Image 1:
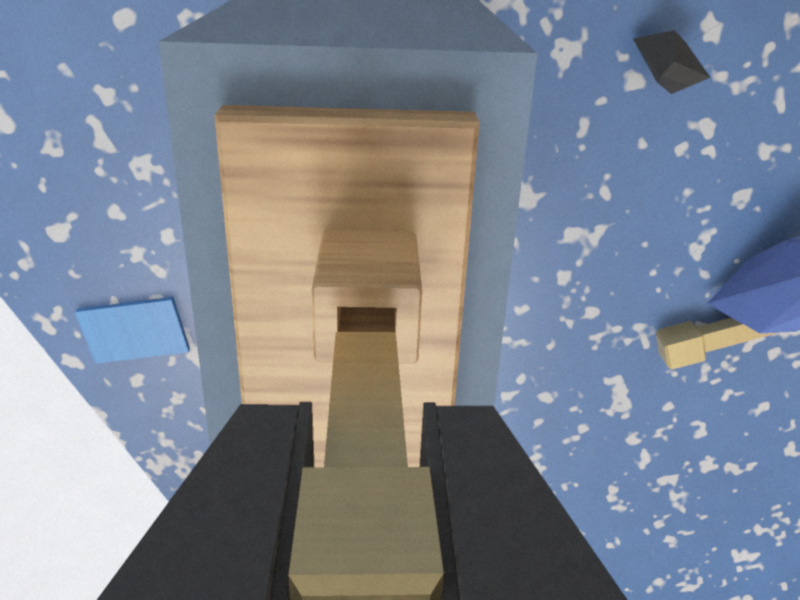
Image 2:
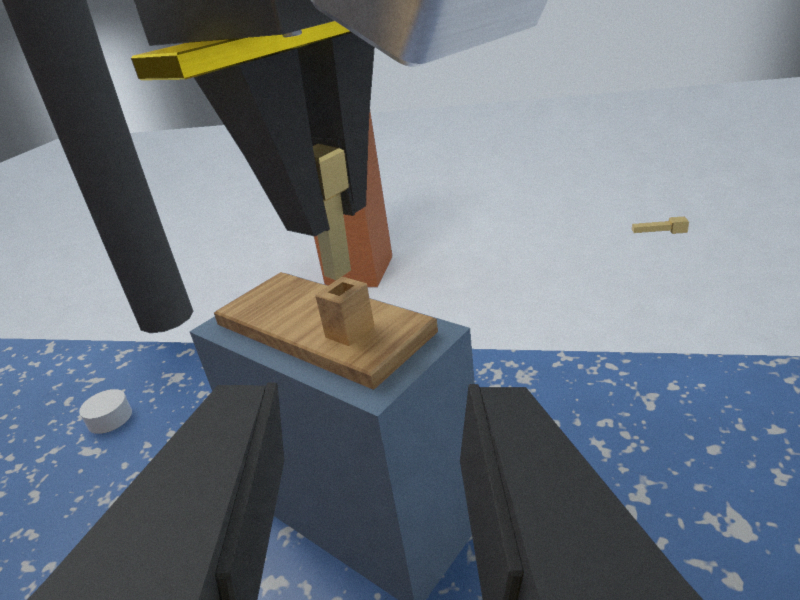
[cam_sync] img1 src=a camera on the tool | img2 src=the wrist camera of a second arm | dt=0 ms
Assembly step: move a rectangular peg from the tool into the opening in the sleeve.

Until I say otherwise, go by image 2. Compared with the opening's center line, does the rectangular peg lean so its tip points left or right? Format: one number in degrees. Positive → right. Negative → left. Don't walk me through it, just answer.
-3

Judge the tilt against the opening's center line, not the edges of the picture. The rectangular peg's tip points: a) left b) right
a

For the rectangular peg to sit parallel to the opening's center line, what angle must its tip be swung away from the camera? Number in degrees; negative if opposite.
-5

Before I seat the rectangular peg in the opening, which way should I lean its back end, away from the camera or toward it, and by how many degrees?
Away from the camera, by 5 degrees.

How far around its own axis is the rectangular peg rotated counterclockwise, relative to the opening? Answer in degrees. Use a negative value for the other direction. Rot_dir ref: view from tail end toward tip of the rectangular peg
0
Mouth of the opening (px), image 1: (366, 326)
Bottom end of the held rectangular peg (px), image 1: (365, 351)
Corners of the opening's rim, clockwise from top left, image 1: (336, 306), (396, 307), (395, 344), (337, 343)
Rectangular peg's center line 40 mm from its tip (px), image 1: (365, 578)
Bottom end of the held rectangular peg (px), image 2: (337, 273)
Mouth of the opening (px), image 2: (341, 288)
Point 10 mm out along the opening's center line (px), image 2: (336, 265)
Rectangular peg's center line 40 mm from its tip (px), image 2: (321, 168)
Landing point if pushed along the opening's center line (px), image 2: (341, 288)
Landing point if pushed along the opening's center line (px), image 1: (366, 325)
